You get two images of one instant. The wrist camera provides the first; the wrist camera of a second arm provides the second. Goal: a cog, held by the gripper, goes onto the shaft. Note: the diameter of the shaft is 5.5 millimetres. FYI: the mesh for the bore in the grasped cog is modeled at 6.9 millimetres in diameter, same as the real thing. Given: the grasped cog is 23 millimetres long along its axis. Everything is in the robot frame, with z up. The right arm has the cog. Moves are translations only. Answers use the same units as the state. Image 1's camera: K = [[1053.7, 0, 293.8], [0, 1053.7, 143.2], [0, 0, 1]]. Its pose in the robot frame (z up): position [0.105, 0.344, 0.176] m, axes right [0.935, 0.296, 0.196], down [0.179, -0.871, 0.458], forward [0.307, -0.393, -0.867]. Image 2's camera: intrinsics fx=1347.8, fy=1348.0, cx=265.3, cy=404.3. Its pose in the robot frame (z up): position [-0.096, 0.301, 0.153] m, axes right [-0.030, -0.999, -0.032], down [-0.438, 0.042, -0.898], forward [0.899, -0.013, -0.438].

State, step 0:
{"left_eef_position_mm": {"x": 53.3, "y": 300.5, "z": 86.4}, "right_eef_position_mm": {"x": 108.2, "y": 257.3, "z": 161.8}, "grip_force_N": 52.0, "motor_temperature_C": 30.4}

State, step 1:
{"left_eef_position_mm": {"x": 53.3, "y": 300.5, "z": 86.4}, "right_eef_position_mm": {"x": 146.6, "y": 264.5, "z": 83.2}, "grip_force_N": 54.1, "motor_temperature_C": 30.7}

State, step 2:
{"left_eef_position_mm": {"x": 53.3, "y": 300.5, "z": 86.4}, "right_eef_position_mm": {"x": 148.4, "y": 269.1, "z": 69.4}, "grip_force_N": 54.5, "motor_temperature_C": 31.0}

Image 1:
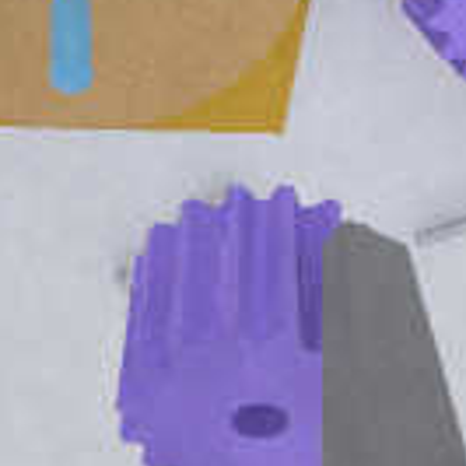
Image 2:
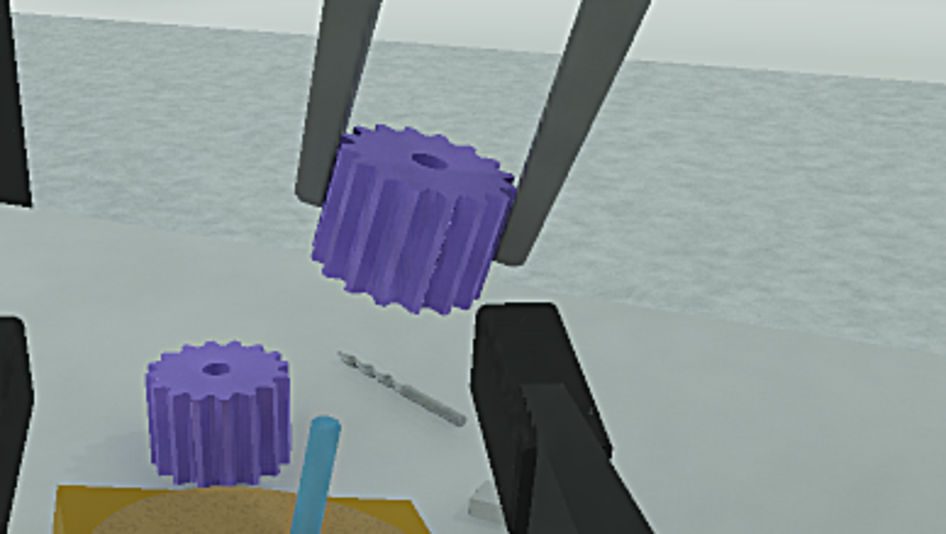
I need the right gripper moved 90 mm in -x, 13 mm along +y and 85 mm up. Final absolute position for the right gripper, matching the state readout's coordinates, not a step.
{"x": 58.4, "y": 282.1, "z": 154.4}

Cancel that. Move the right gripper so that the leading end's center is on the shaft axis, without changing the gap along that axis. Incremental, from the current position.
{"x": -27.7, "y": 11.4, "z": 3.2}

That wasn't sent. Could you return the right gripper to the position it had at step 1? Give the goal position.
{"x": 146.6, "y": 264.5, "z": 83.2}

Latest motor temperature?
31.0 C
